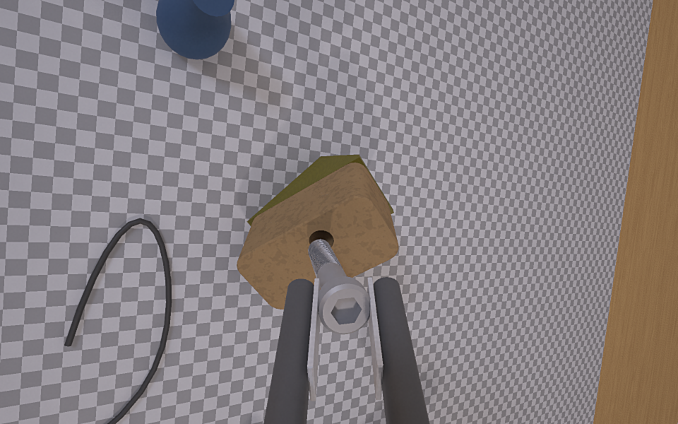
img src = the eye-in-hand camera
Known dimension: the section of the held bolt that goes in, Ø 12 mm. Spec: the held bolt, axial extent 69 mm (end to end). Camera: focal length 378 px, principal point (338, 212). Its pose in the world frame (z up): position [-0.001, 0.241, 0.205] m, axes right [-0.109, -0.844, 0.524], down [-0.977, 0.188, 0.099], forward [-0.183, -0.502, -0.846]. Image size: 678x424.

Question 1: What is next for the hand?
Tilt the held bolt's back end 9 deg left and 18 deg farther from the camera, pivoting on its tip. Shift the held bolt 0.8 mm right. Then guide it straight in.
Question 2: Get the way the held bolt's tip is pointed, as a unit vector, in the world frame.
[0.04, -0.37, -0.93]
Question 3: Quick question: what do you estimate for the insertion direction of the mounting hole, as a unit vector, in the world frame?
[0.31, -0.53, -0.79]
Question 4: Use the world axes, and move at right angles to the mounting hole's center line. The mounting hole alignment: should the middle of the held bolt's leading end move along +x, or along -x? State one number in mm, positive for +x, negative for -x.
0.0
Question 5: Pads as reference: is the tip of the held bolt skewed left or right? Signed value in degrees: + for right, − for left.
-11
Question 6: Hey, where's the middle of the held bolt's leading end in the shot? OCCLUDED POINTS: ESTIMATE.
(319, 250)
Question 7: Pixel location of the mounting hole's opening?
(321, 240)
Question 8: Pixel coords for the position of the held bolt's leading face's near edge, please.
(319, 239)
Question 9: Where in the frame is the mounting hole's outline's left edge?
(309, 239)
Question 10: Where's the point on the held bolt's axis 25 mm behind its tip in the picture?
(326, 266)
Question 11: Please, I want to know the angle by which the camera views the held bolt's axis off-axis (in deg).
19
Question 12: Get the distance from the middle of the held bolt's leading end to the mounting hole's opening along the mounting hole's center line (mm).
8.6
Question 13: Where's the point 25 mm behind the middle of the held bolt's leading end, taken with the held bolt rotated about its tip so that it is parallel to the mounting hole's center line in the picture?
(316, 281)
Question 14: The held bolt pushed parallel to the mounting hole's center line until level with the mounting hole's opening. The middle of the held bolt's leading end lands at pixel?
(319, 240)
